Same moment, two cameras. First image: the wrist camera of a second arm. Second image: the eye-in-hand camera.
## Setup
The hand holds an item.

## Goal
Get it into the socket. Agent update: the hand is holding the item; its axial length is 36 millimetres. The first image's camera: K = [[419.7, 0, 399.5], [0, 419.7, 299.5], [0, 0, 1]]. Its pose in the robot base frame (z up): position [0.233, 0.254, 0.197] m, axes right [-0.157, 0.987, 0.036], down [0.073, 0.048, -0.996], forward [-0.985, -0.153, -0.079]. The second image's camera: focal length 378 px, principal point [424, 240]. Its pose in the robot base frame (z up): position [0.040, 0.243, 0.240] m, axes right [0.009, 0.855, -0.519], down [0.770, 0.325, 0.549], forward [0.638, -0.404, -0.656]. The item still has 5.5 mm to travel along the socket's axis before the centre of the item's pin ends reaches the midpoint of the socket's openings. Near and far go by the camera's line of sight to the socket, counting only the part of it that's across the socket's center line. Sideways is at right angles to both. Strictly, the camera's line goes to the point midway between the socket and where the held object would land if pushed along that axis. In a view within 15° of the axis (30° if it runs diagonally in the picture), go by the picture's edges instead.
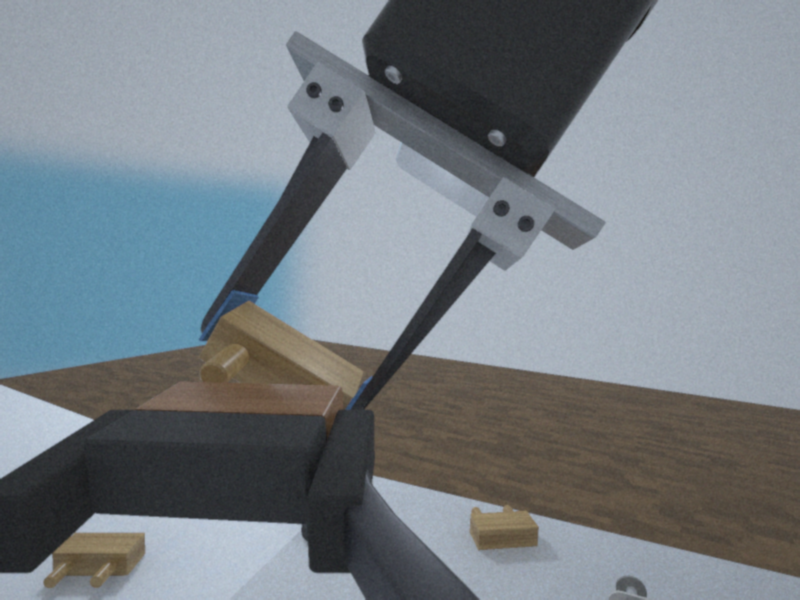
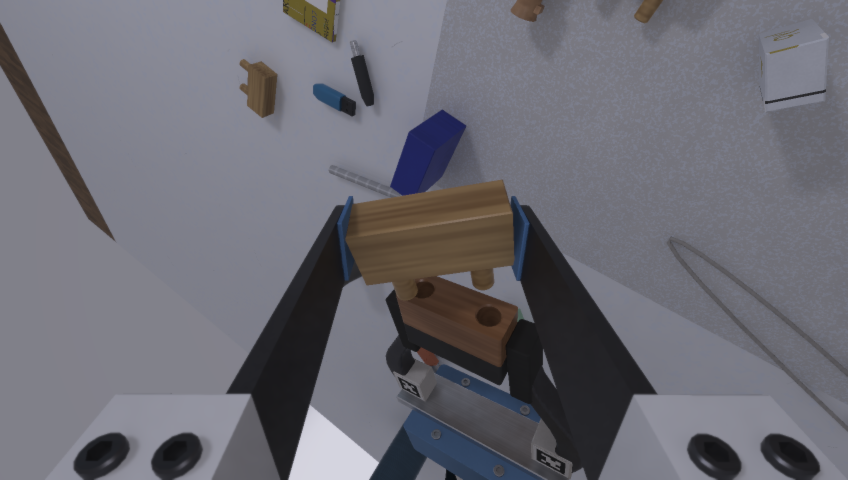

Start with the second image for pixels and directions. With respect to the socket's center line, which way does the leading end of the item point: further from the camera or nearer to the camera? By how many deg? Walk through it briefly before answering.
If it were straight, the item would be seen about 41° from end-on
It's seen about 39° from end-on
Its rear end leans 41 - 39 = 2° nearer to the camera, so its leading end points further from the camera
Answer: Further, 2°

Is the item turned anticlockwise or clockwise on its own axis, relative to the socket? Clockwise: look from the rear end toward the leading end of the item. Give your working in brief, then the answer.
Across its leading end, its midline runs from [397, 294] to [494, 281]
Matched to the socket, that would run from [405, 273] to [489, 304]
So it's rolled about 33° anticlockwise
Answer: Anticlockwise

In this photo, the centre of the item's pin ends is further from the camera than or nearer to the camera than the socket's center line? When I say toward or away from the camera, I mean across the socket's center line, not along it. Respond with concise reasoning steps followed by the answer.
The second image: leading end at [444, 287], socket at [454, 301]
The first image: leading end at [256, 402], socket at [260, 412]
Let g be the gap along the axis, d the offset away from the second image's camera, and s the offset to the right in the second image
s ≈ -2.6 mm
In the second image it looks 4.8 mm out along the axis: 0.63 g + 0.78 d + 0.01 s = 4.8
In the first image it looks 1.2 mm out along the axis: 0.54 g - 0.83 d + 0.11 s = 1.2
Solving: g = 5.5 mm, d = 1.8 mm
Answer: Further

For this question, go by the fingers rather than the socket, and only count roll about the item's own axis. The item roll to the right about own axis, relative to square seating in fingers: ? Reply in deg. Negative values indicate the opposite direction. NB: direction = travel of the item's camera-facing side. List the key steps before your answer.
Across its leading end, its midline runs from [397, 294] to [494, 281]
Square in the fingers, that would run from [397, 293] to [494, 282]
So it's rolled about 1° to the right
Answer: +1

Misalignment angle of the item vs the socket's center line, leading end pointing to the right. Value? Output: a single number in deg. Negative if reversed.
+3

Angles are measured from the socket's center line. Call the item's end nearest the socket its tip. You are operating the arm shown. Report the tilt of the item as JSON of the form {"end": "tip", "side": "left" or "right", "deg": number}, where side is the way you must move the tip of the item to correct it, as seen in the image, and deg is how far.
{"end": "tip", "side": "left", "deg": 3}
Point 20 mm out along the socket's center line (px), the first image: [287, 382]
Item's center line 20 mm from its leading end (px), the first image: [281, 371]
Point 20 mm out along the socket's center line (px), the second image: [449, 260]
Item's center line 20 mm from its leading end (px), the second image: [435, 246]
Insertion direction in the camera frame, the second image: [0.13, 0.74, 0.66]
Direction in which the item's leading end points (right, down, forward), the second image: [0.19, 0.71, 0.68]
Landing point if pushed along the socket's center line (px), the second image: [446, 298]
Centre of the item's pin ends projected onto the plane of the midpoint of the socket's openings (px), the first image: [247, 412]

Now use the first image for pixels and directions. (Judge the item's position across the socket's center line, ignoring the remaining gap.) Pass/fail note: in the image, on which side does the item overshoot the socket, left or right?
Left

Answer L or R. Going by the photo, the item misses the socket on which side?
L
